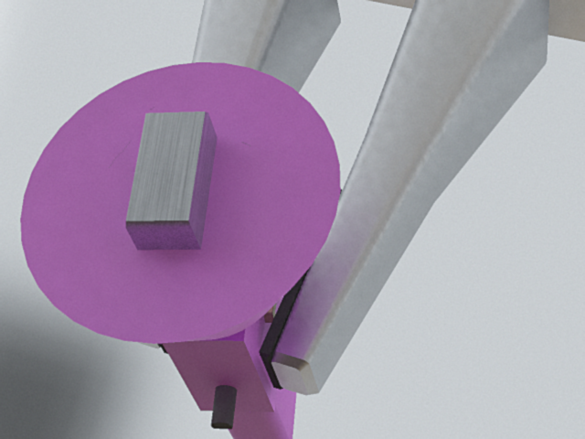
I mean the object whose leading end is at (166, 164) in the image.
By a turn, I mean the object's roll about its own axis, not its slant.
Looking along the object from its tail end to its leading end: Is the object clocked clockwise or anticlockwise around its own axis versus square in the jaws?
Clockwise
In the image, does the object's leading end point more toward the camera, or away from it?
Toward
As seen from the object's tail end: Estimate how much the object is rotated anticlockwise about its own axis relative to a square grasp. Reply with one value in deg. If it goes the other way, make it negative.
-17.3
